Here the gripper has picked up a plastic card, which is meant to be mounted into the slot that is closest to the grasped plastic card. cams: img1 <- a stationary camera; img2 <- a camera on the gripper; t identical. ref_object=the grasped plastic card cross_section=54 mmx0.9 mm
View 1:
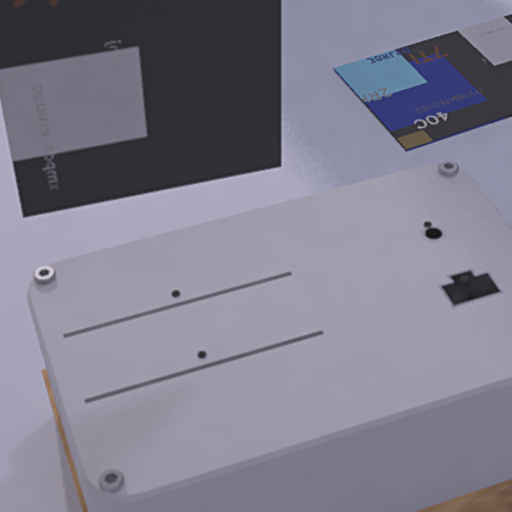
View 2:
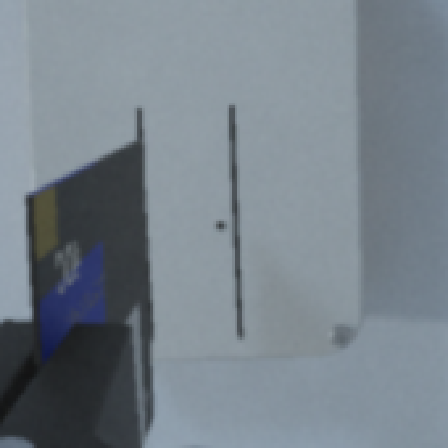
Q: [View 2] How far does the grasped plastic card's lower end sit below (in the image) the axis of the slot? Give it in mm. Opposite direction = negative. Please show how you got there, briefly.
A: Tip at (146, 280), slot at (144, 227)
Gap along the axis ≈ 37.8 mm
Pushed straight in, it lands at (166, 237)
Its miss has a component of 9.8 px down in the image
Scale that way ≈ 4.31 px/mm
Offset = 9.8 / 4.31 = 2.3 mm
So: 2.3
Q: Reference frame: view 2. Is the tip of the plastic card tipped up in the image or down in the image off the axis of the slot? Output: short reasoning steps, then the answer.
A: Tip at (146, 280)
30 mm back along its center line: (122, 319)
If it were straight, that would be at (124, 328)
The difference has a component of 9.5 px up in the image
At about 5.92 px/mm, that's 9.5 / 5.92 = 1.6 mm
Its tail end leans asin(1.6 / 30) = 3° that way, so its tip points down in the image
So: down
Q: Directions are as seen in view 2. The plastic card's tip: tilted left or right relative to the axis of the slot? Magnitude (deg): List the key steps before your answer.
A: Tip at (146, 280)
30 mm back along its center line: (122, 319)
If it were straight, that would be at (124, 328)
The difference has a component of 1.1 px left
At about 6.11 px/mm, that's 1.1 / 6.11 = 0.2 mm
Its tail end leans asin(0.2 / 30) = 0° that way
So: 0 deg
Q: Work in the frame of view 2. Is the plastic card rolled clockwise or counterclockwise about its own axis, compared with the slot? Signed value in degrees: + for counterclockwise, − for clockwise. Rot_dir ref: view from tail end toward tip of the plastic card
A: -1
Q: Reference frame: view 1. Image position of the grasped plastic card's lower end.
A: (155, 191)
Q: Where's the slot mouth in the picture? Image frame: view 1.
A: (180, 304)
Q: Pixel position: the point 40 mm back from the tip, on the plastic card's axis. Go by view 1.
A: (139, 16)
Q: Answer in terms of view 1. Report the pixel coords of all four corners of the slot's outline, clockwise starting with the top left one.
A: (67, 333), (286, 272), (288, 276), (68, 337)
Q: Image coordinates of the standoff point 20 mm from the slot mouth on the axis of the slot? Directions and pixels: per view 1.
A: (170, 238)
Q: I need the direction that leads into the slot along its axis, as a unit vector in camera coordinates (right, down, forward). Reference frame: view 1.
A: [0.02, 0.69, 0.72]
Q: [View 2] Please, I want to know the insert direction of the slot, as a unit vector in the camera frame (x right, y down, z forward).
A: [-0.08, -0.11, 0.99]
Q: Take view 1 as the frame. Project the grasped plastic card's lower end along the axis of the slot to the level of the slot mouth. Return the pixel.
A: (175, 320)
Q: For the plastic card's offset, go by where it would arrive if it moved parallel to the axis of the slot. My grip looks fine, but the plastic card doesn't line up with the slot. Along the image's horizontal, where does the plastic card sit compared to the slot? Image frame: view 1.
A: To the left of it.
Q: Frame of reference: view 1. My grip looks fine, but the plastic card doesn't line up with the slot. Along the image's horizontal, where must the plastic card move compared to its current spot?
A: To the right of it.
